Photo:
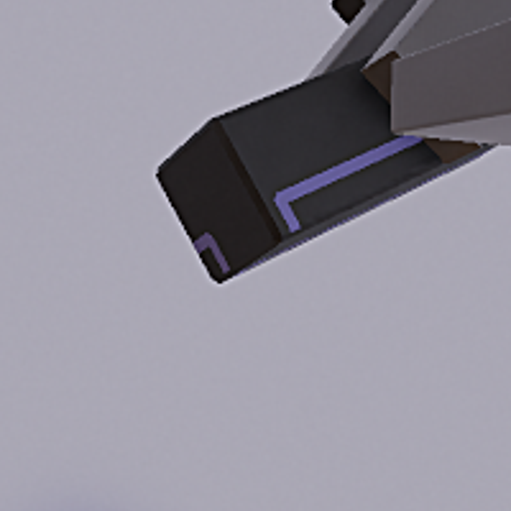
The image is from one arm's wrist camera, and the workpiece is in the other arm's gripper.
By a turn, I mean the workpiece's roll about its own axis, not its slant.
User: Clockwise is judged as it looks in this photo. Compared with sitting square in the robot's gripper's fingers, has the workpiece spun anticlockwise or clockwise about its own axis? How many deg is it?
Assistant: anticlockwise, 5 degrees
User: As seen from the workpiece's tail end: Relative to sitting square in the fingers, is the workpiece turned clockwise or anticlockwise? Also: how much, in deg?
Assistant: clockwise, 5 degrees
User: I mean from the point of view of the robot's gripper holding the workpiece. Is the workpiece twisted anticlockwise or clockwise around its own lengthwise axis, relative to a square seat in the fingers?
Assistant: clockwise
